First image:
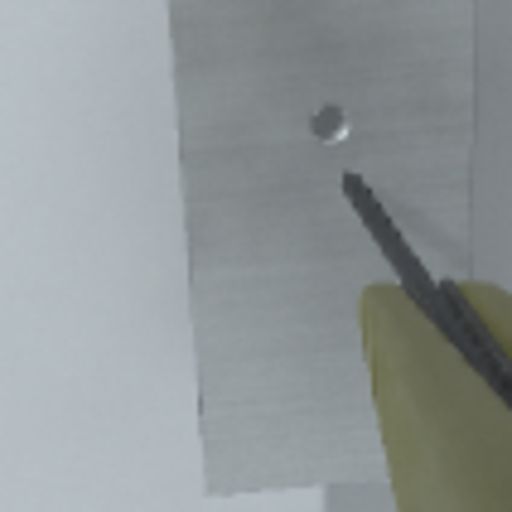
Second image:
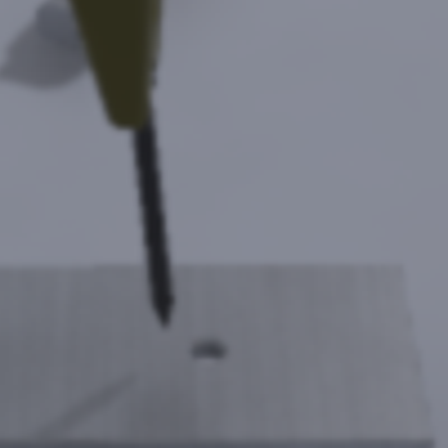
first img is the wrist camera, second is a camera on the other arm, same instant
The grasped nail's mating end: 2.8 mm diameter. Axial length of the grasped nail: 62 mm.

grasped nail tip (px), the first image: (344, 172)
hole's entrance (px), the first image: (330, 123)
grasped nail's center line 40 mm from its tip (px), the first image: (443, 320)
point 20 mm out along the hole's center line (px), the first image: (359, 165)
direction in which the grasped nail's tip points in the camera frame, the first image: [-0.06, -0.50, 0.86]
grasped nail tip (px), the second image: (165, 329)
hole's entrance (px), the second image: (207, 349)
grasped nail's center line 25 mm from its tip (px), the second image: (147, 161)
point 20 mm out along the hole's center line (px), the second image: (213, 213)
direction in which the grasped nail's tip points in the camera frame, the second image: [0.16, 0.69, 0.70]
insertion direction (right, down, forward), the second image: [0.05, 0.74, 0.67]
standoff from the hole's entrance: 3.9 mm
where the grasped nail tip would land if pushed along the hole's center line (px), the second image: (165, 354)
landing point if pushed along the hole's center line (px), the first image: (339, 164)
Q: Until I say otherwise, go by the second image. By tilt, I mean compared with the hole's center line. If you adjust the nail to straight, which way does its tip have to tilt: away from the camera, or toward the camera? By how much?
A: Toward the camera, 4 degrees
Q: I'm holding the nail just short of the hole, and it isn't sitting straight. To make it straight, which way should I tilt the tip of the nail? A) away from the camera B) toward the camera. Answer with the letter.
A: B
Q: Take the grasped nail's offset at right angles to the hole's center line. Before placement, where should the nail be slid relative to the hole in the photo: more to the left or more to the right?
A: It should be slid more to the right.
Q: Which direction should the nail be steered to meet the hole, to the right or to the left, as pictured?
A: It should be steered to the right.
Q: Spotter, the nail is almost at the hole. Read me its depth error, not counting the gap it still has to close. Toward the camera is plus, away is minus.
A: +1.2 mm
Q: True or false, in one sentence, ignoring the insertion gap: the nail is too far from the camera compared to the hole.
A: False, it is not too far from the camera.
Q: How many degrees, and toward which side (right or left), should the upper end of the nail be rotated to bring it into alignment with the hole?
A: 6° to the right
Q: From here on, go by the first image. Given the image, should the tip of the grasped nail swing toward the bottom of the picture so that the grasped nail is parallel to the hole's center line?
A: yes
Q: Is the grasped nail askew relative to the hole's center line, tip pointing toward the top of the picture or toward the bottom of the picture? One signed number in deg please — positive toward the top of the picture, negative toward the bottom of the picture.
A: 6
